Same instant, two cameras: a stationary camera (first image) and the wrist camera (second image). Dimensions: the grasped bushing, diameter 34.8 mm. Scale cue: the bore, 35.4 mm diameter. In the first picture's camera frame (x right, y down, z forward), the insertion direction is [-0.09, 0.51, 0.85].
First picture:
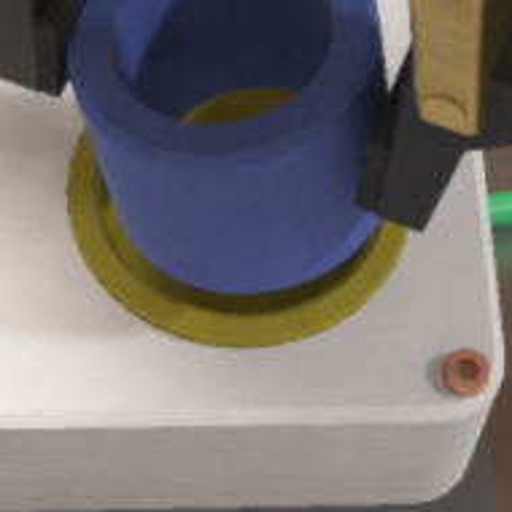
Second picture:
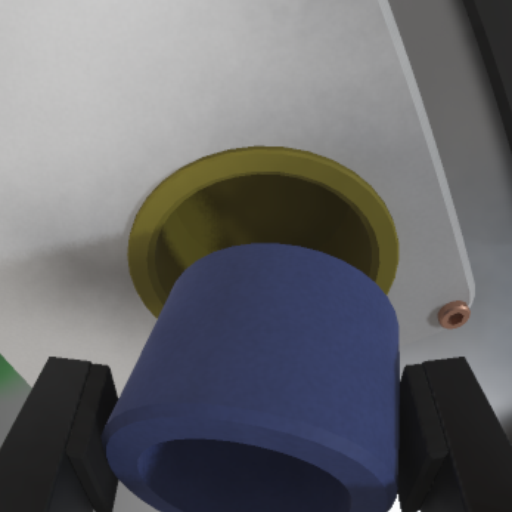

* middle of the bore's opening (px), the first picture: [241, 186]
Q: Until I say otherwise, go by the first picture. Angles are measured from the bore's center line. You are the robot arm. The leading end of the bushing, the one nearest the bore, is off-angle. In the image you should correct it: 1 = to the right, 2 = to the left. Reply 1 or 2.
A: 2
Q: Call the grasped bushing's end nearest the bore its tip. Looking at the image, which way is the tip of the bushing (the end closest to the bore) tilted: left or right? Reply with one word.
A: right
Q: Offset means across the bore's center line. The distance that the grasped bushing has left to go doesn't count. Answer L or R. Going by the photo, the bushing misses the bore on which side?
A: R
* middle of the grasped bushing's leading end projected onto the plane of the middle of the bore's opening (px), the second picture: [278, 286]
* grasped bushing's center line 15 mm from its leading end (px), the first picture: [237, 97]
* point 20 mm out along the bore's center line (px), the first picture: [248, 101]
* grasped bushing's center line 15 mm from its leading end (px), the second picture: [262, 414]
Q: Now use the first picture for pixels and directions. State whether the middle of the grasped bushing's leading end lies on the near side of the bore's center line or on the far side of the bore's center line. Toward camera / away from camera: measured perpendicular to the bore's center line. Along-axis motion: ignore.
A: near side
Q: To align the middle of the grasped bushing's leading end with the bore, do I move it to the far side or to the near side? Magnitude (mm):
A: 3.8 mm to the far side
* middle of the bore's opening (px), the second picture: [263, 272]
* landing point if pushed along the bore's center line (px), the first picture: [249, 213]
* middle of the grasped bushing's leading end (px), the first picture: [254, 169]
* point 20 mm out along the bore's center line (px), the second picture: [264, 366]
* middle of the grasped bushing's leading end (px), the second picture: [280, 334]
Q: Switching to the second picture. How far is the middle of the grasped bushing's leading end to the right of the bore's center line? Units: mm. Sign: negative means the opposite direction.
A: 2.3
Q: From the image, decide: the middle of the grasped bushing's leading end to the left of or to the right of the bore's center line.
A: right
